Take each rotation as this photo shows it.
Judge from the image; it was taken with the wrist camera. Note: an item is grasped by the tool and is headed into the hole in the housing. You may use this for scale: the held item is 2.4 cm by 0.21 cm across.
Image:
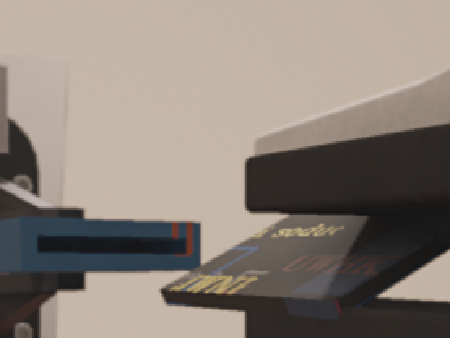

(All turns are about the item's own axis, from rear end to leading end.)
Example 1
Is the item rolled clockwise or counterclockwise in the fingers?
counterclockwise
